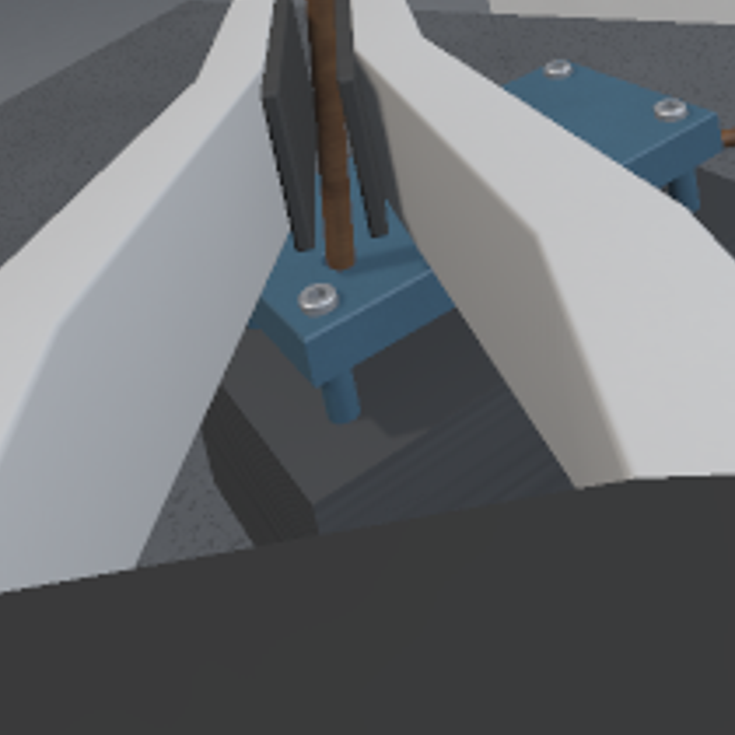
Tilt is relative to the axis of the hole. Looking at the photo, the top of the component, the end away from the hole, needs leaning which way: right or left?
left
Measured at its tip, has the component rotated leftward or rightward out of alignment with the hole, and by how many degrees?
Leftward, 7°
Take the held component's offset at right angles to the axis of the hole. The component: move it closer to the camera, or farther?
Farther
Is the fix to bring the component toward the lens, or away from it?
Away from the lens, 4 mm.
